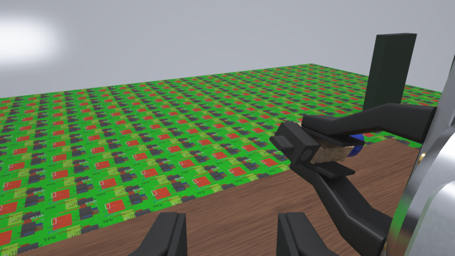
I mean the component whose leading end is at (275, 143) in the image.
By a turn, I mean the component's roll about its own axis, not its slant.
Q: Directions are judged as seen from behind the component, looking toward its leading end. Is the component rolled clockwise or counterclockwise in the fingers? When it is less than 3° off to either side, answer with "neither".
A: counterclockwise
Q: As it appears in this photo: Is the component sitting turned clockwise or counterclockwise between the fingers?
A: clockwise
